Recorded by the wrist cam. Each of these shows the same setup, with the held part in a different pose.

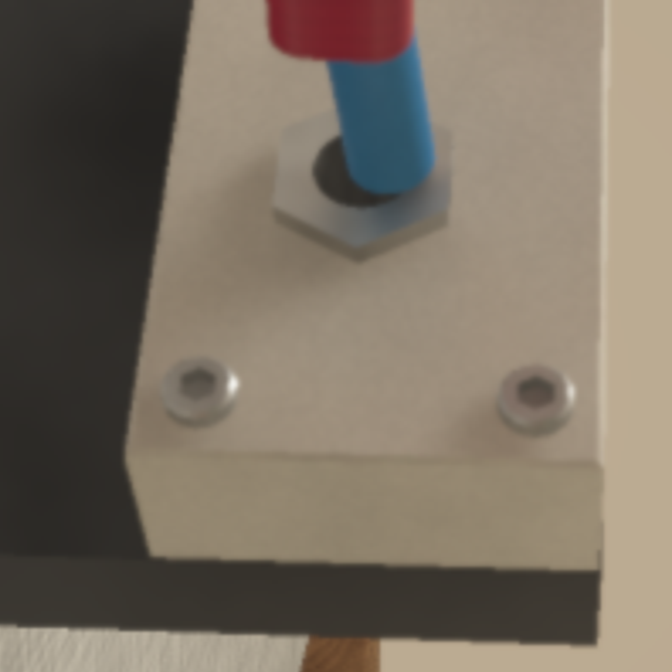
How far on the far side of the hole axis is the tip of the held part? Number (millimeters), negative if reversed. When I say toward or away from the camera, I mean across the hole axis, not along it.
-0.2
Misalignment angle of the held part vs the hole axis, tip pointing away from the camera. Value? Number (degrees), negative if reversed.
0
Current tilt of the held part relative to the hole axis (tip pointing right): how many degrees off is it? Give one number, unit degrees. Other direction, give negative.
4
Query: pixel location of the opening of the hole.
[363, 168]
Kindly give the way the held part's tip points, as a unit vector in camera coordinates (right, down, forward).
[0.13, 0.56, 0.82]

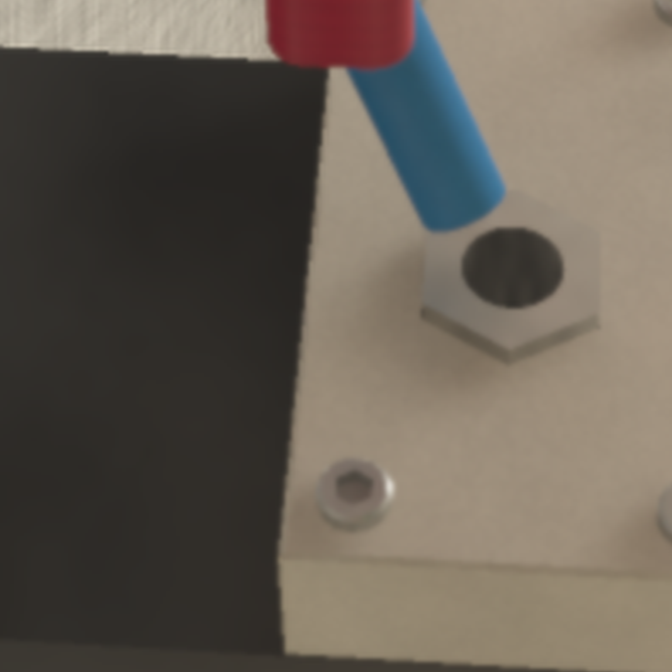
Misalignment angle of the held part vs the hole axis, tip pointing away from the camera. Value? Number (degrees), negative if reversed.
-21
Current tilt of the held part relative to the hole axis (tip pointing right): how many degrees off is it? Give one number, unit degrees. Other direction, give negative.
26
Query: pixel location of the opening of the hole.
[512, 267]
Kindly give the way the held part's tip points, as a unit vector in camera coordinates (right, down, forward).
[0.41, 0.77, 0.50]

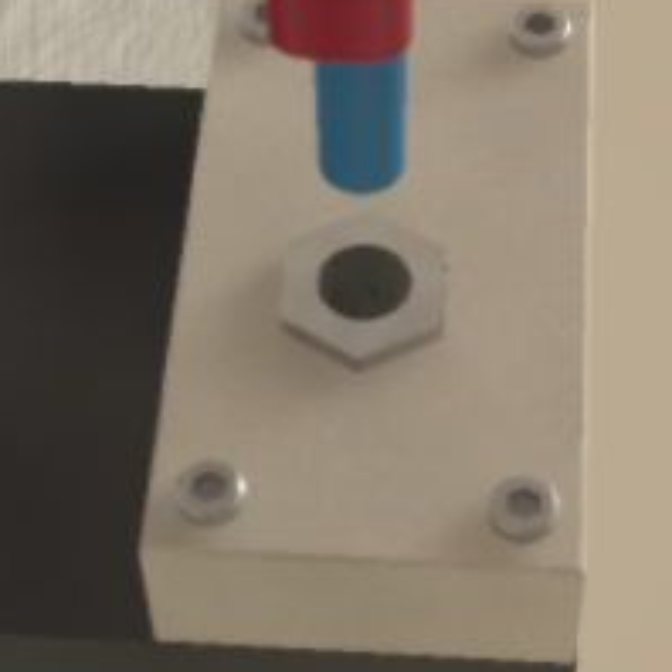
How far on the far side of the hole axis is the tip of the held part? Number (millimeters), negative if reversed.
0.0
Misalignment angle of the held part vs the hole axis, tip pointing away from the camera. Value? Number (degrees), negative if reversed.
0
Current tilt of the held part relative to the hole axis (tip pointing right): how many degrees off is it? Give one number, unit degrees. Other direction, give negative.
0
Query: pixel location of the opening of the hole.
[364, 282]
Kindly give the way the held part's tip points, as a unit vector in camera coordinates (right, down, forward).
[0.01, 0.56, 0.83]
